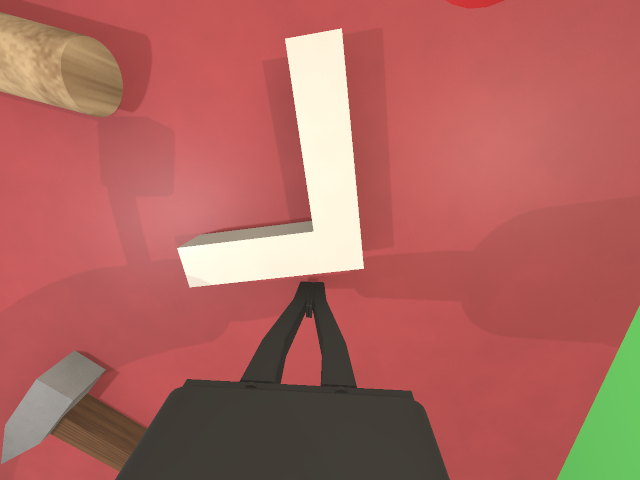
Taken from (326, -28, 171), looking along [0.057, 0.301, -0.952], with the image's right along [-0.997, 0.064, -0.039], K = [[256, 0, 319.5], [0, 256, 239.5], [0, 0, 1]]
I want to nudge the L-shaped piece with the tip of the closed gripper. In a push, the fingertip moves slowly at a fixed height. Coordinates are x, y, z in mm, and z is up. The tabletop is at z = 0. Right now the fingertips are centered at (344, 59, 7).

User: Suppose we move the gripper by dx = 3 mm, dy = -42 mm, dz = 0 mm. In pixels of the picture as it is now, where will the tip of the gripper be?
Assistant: (302, 232)

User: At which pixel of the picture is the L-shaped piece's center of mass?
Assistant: (297, 204)

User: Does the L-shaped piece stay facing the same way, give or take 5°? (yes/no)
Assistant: yes
